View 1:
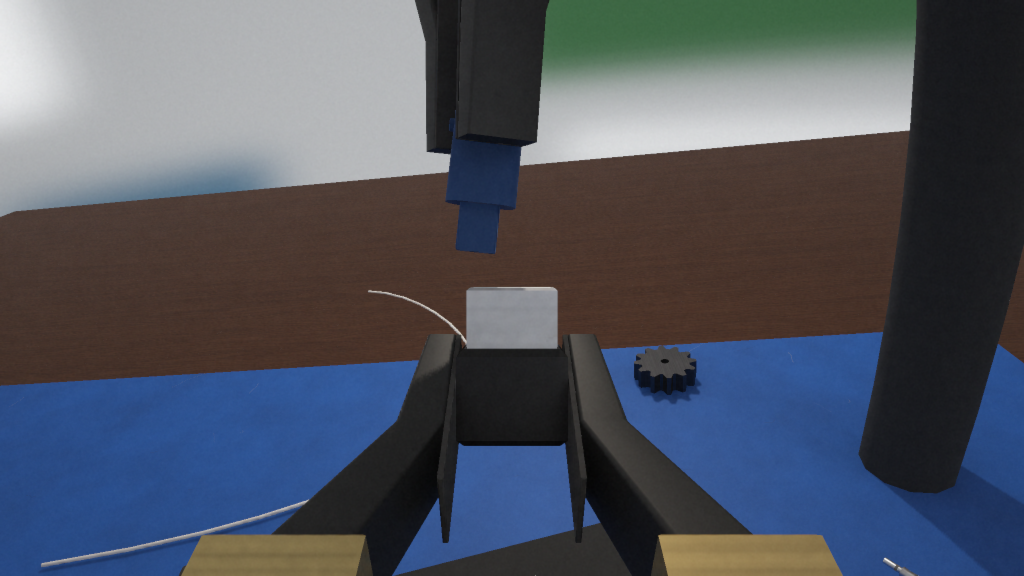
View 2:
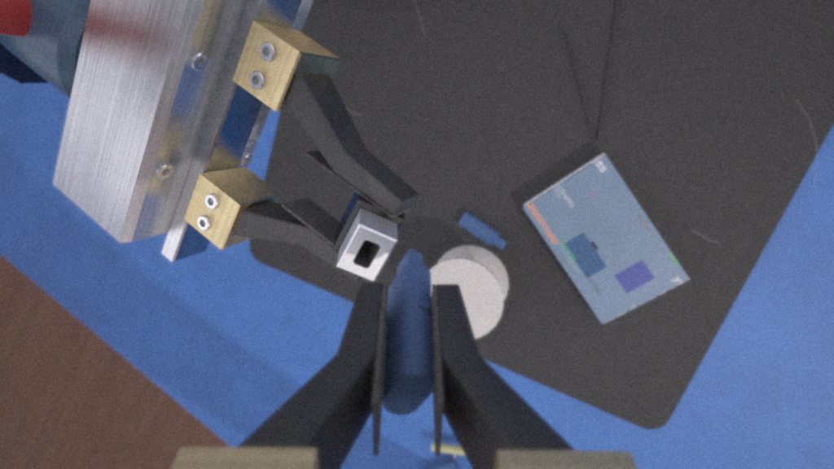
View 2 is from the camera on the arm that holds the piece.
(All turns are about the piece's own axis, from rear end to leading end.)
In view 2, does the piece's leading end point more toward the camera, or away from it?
Away

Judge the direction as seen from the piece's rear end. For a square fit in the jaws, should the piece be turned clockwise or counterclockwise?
Counterclockwise
